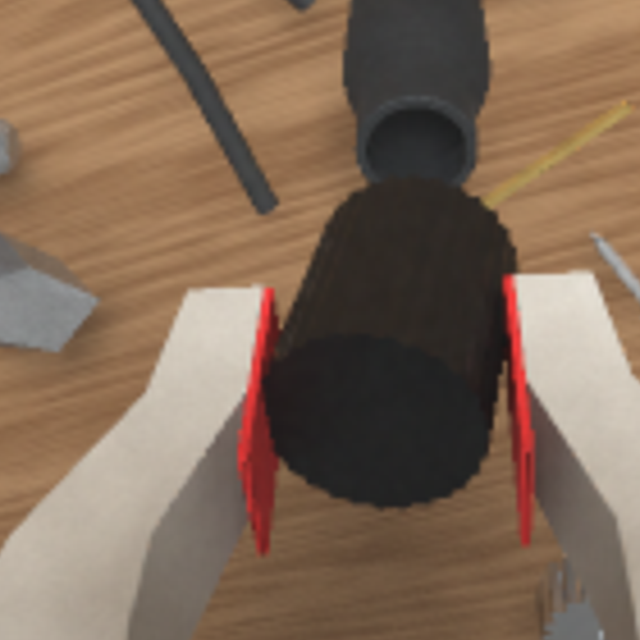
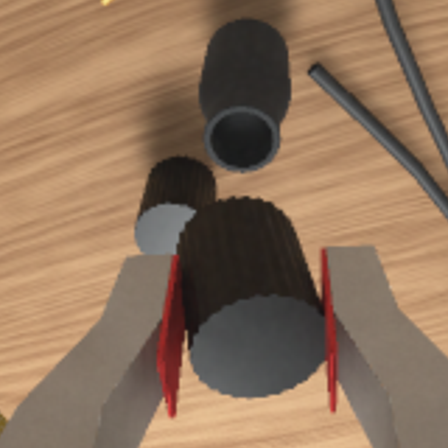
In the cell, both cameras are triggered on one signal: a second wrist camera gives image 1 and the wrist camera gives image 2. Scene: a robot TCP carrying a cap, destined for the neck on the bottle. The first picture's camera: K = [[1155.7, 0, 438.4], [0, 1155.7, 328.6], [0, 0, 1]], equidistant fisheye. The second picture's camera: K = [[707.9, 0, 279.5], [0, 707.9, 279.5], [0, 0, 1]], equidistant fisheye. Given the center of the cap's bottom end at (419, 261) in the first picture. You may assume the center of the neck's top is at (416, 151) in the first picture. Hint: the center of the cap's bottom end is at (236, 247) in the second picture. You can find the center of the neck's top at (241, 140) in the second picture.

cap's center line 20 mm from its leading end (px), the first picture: (391, 358)
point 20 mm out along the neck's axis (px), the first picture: (417, 218)
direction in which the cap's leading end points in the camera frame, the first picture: [0.15, -0.61, 0.78]
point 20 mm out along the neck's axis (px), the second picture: (239, 179)
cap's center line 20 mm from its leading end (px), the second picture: (251, 307)
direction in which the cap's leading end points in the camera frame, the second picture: [-0.19, -0.62, 0.76]
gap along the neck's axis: 39.1 mm
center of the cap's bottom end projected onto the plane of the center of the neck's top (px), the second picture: (241, 159)
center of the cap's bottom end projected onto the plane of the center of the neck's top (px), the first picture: (418, 121)
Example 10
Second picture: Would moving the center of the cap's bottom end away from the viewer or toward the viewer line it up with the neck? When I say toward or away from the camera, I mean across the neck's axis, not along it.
toward
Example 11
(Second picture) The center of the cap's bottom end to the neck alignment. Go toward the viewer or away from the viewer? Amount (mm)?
5.6 mm toward
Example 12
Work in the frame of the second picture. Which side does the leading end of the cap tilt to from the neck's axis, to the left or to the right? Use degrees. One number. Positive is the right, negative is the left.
-10
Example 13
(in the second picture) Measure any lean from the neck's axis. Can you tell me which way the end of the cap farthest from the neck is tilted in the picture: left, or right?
Right
